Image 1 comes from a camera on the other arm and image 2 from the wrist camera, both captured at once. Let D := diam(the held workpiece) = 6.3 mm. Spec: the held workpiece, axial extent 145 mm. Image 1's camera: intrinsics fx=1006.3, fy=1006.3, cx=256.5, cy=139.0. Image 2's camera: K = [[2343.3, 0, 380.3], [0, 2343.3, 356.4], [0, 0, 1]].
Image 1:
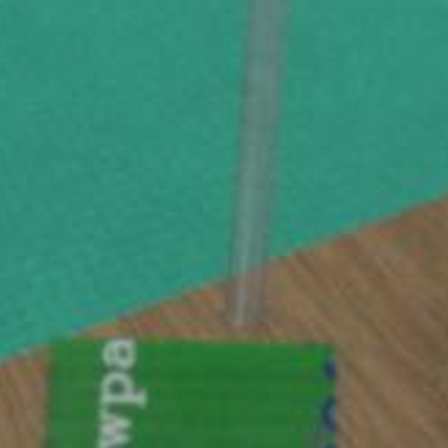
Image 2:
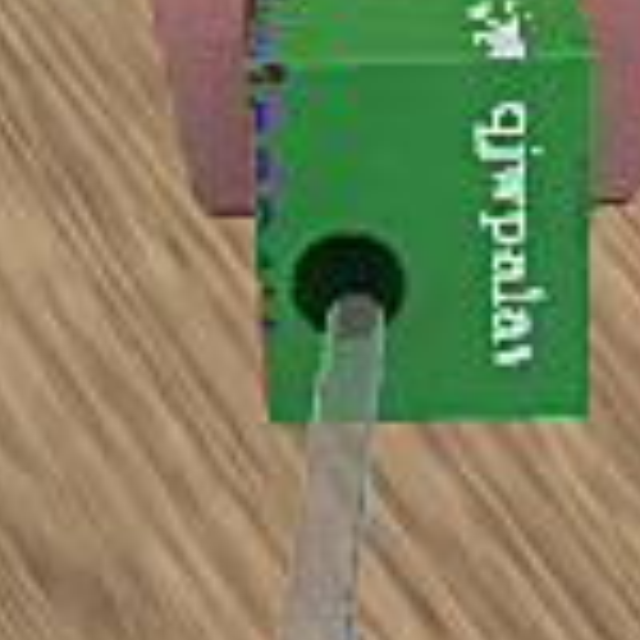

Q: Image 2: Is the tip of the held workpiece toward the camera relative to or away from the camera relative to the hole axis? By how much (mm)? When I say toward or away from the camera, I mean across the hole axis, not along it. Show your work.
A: Image 2: tip at [356, 319], hole at [348, 286]
Image 1: tip at [243, 327], hole at [248, 345]
Let g be the gap along the axis, d the offset away from image 2's camera, and s the offset to the right in image 2
s ≈ 0.8 mm
In image 2 it looks 3.6 mm out along the axis: 0.4 g + 0.92 d = 3.6
In image 1 it looks 2.7 mm out along the axis: 1.0 g - 0.02 d = 2.7
Solving: g = 2.8 mm, d = 2.7 mm
Final answer: 2.7 mm away

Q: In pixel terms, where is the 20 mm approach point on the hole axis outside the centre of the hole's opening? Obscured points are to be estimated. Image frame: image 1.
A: [251, 213]

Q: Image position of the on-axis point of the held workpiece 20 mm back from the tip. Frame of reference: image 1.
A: [253, 199]

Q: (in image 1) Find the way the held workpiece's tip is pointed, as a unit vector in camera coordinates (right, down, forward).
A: [-0.08, 0.97, -0.22]

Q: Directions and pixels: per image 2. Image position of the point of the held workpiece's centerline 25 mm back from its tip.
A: [343, 422]

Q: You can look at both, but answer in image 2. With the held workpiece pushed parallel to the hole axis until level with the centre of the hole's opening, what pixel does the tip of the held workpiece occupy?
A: [356, 309]

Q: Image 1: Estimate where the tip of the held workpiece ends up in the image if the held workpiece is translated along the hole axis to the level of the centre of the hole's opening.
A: [242, 345]

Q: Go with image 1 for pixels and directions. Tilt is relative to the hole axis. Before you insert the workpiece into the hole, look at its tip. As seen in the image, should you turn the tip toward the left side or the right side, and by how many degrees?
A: The right side, 3 degrees

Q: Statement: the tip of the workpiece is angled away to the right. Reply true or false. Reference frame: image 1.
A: false

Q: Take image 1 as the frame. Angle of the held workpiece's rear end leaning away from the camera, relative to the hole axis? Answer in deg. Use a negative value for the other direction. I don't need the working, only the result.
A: 0
